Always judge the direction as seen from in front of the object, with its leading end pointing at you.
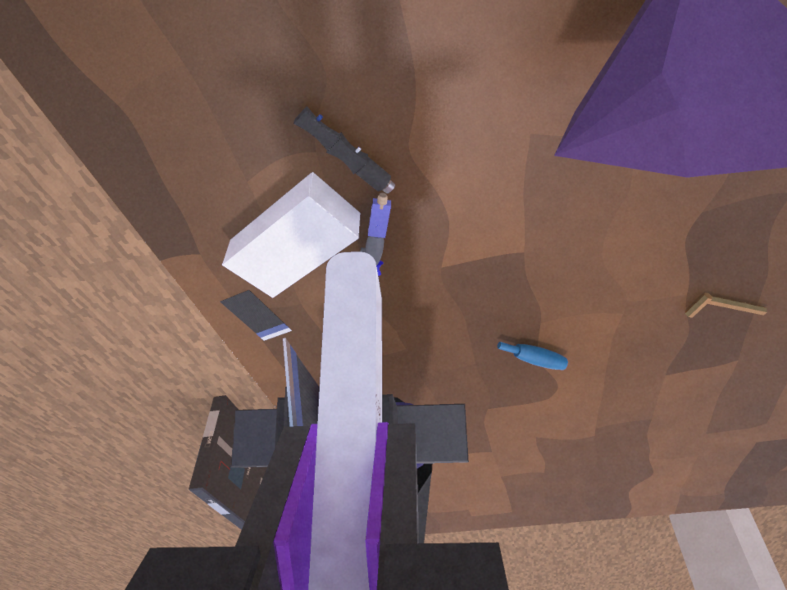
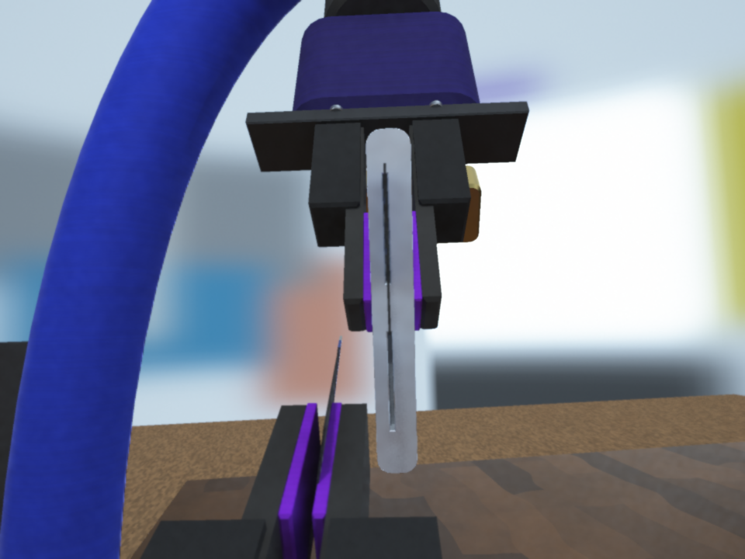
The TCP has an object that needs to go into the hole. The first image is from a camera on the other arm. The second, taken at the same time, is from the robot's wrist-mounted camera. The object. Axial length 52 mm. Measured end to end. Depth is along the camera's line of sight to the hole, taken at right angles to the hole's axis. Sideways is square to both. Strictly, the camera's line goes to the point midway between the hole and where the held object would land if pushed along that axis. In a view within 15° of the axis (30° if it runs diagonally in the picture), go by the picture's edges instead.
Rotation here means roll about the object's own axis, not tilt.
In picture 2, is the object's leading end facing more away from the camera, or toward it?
Away

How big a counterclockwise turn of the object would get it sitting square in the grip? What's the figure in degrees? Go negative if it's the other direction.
-9
